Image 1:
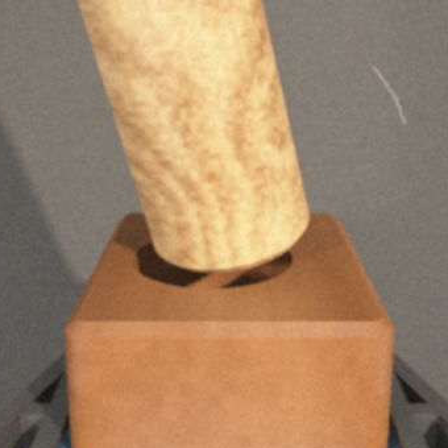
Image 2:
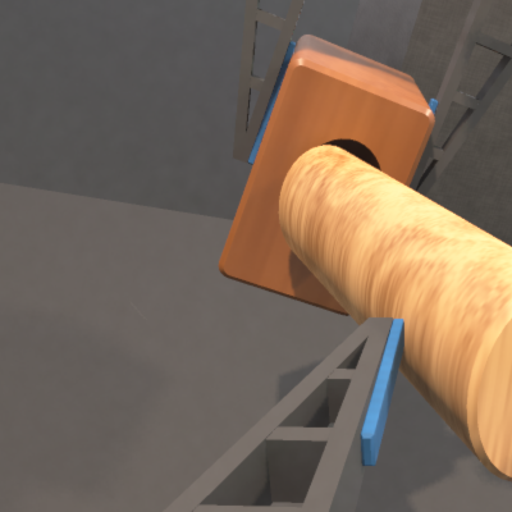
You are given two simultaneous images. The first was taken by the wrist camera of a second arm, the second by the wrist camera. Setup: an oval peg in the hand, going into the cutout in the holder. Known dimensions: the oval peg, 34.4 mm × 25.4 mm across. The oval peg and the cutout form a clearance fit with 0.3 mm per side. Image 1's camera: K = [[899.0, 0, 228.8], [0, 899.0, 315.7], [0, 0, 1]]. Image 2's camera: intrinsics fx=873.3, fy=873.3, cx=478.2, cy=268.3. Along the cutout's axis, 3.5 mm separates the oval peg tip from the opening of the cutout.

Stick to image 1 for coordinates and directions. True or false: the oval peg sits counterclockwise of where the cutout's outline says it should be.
True.
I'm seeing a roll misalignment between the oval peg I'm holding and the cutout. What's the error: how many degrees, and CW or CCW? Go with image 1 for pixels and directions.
14° CCW
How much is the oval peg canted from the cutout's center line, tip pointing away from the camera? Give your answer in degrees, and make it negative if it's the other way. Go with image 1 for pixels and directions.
+8
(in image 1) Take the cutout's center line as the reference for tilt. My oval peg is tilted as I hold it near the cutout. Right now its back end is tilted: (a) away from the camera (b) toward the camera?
b
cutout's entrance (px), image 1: [212, 257]
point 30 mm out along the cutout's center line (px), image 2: [335, 227]
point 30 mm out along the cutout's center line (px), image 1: [211, 66]
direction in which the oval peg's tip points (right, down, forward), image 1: [0.24, 0.86, 0.45]
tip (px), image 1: [231, 232]
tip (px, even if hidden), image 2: [322, 204]
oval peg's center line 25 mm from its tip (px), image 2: [347, 225]
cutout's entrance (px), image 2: [335, 196]
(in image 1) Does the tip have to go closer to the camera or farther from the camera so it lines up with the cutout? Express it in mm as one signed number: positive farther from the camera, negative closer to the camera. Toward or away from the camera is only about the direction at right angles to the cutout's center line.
-2.6
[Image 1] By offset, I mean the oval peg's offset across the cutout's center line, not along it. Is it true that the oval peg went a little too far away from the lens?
Yes
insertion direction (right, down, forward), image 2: [-0.15, -0.34, 0.93]
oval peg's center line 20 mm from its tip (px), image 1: [199, 115]
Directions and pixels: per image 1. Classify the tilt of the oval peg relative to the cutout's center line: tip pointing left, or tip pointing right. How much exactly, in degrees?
14° right
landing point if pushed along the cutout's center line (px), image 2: [322, 201]
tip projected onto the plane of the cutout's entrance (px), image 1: [231, 252]
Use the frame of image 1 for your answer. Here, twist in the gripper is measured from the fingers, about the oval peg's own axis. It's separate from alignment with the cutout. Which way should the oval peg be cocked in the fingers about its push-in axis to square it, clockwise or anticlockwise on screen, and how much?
anticlockwise, 9°
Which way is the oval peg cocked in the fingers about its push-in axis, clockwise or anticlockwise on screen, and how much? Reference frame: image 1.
clockwise, 9°
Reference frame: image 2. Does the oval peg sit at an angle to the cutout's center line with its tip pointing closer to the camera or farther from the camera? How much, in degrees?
3° farther
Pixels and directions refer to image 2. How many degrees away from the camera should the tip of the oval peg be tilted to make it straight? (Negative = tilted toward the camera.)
-3°
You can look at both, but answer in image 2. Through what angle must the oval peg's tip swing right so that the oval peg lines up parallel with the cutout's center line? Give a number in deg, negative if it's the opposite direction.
+16
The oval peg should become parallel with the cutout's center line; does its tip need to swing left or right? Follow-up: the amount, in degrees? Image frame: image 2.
16° right
